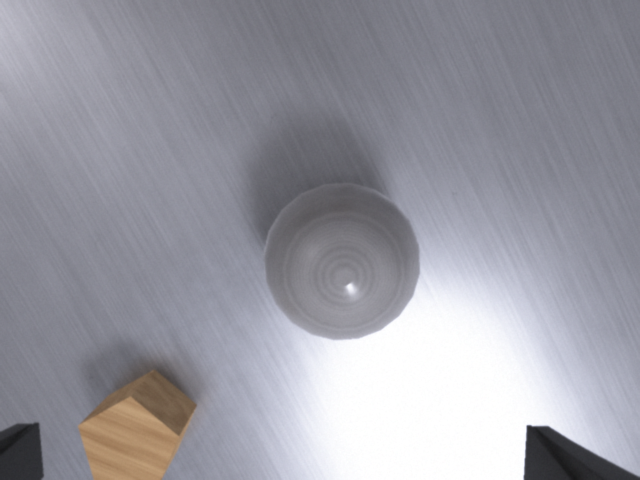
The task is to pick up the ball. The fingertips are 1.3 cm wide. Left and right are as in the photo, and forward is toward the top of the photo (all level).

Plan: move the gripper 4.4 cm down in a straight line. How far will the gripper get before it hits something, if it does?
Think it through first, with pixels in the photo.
Path of the gripper's tip: (281, 450) to (294, 368)
Height above the table: 10.4 cm to 6.0 cm
Nothing is in the way.
Answer: All the way
